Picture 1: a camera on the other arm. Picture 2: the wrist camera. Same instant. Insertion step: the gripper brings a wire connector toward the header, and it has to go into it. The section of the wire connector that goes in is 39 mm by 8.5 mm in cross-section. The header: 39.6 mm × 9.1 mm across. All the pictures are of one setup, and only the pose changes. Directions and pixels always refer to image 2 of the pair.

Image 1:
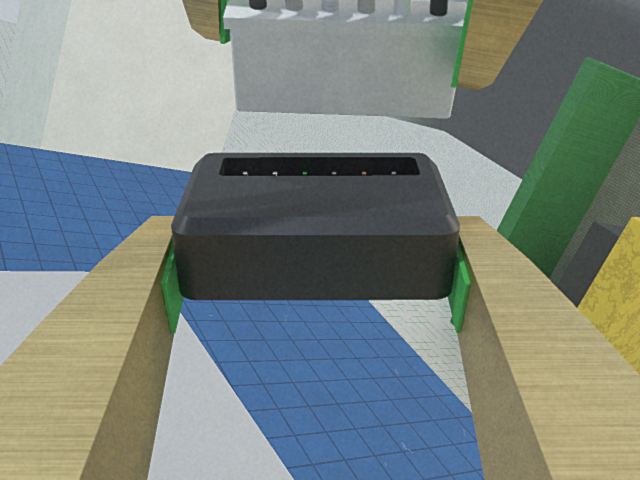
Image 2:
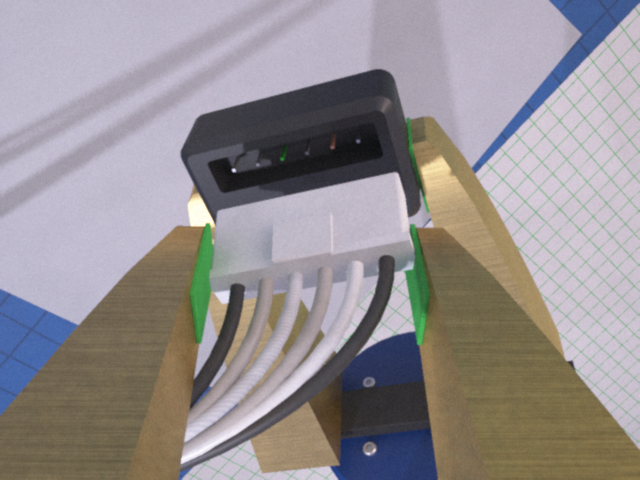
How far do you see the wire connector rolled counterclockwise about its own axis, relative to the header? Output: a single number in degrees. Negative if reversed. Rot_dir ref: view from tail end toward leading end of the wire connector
-1

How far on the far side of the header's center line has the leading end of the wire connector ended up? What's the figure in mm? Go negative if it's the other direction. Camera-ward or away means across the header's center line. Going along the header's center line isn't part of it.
1.0

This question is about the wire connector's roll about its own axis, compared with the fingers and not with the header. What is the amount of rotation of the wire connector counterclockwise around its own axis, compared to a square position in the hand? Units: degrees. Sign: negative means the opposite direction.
18

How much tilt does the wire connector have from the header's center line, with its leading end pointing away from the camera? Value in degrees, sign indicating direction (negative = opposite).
-11

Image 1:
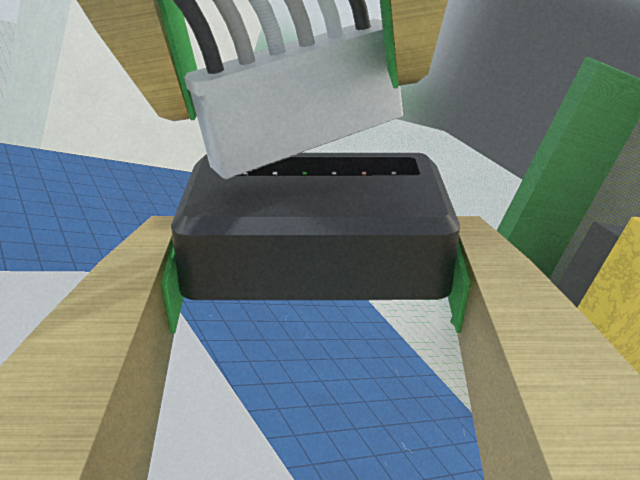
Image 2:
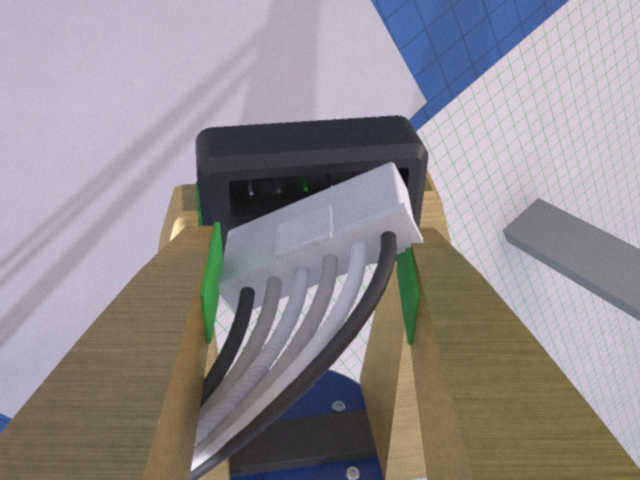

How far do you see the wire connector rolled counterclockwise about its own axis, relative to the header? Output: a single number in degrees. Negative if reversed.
27

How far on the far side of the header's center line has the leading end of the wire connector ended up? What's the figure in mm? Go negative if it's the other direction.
0.6

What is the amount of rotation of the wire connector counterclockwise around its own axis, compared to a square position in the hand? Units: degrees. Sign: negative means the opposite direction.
27

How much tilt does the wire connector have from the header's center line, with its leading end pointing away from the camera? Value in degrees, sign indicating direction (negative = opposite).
2

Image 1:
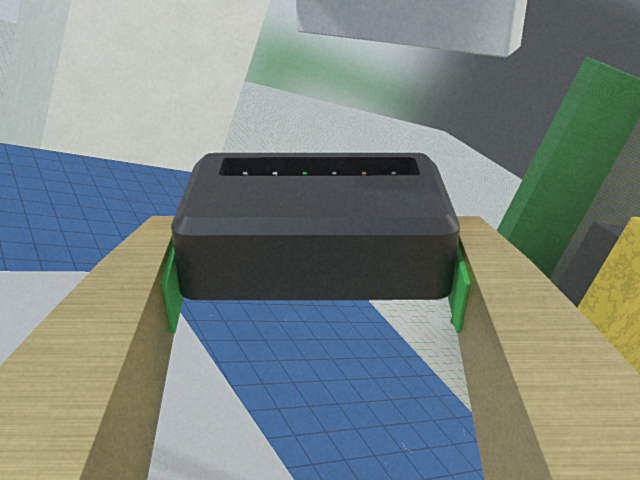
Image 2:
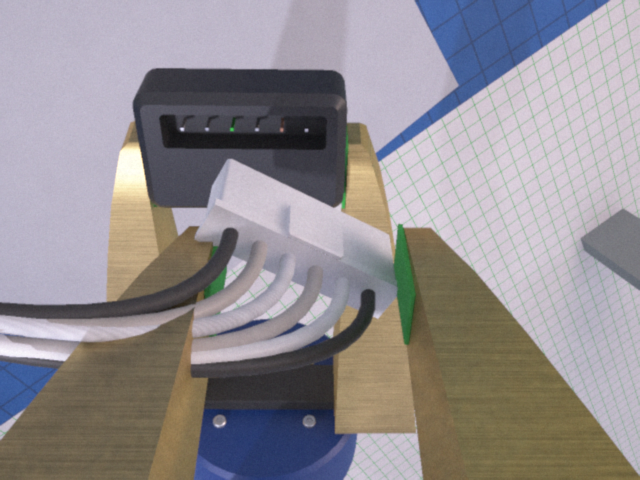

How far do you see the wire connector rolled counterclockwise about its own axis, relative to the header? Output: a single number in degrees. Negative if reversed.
-29

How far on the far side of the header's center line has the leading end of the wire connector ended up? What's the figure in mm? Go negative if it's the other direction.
2.9

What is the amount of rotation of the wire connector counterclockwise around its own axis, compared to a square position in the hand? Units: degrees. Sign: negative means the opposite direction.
-29

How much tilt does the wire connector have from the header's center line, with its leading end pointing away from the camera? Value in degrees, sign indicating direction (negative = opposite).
1

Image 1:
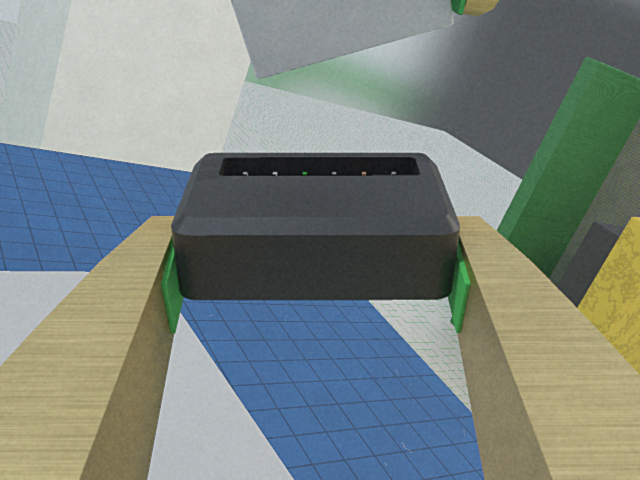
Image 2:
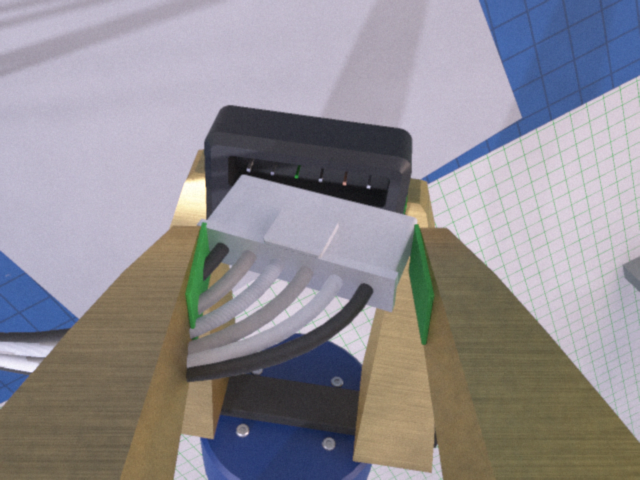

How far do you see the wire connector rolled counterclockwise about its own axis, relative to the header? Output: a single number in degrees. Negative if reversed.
4

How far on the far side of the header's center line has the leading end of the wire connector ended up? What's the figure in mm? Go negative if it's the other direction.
-9.2

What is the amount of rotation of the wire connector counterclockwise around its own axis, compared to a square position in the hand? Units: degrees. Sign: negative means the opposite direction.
1

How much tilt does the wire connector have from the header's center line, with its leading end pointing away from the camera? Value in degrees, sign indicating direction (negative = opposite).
-7
